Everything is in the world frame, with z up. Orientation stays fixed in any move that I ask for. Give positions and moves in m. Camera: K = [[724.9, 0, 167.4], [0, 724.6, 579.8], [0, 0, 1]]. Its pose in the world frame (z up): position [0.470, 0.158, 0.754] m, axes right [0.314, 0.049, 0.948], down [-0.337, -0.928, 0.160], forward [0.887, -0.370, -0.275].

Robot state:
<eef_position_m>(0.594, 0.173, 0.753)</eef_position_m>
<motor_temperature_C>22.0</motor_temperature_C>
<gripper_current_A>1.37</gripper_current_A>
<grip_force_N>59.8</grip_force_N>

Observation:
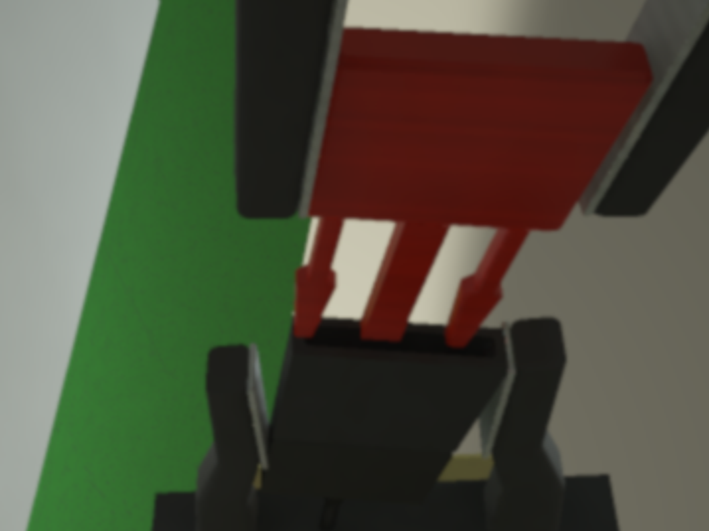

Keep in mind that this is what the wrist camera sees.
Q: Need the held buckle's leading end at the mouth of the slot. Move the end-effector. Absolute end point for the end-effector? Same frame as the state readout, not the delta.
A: (0.597, 0.172, 0.757)
